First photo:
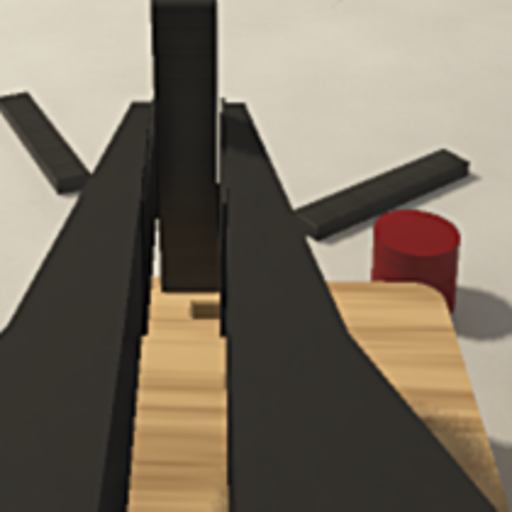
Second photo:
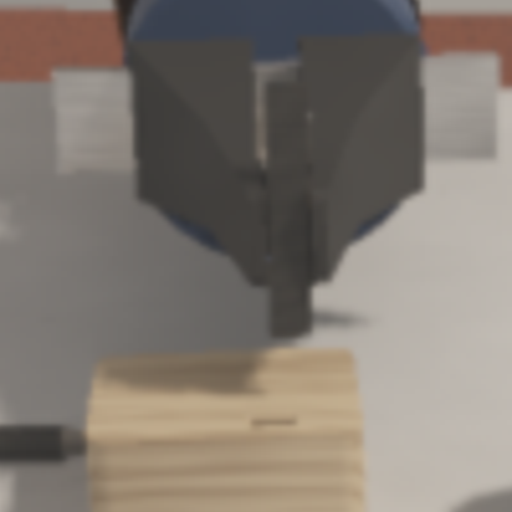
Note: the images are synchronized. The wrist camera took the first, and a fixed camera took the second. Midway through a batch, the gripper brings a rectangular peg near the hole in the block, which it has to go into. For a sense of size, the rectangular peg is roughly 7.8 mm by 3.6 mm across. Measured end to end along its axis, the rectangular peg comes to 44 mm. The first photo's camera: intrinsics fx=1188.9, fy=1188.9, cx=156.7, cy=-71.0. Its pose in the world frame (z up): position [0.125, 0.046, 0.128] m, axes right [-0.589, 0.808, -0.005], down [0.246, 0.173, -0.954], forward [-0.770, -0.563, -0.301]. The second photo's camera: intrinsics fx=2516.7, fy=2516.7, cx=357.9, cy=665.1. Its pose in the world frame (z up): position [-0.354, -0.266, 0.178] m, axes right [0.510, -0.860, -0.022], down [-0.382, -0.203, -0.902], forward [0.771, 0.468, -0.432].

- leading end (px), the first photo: [190, 285]
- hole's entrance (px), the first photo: [220, 309]
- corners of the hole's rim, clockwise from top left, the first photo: [192, 300], [247, 302], [248, 318], [192, 317]
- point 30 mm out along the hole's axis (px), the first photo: [222, 122]
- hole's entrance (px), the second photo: [271, 421]
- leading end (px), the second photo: [290, 335]
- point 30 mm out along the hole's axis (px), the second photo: [265, 257]
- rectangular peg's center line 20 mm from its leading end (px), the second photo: [288, 223]
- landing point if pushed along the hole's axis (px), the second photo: [293, 398]
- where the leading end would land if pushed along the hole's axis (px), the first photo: [189, 361]

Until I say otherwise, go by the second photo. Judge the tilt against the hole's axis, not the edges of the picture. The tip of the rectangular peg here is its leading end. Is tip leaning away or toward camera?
toward

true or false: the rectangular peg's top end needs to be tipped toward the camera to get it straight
true

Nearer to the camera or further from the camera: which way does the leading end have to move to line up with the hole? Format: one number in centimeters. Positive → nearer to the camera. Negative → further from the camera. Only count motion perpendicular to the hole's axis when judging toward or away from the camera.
1.2

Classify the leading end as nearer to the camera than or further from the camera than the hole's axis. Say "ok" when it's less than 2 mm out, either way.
further

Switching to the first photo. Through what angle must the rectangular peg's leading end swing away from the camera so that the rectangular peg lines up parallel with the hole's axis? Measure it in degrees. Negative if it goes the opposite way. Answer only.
-10

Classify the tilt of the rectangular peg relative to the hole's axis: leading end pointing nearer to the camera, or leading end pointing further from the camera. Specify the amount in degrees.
10° further

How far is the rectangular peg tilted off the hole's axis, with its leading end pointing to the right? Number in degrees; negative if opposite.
1
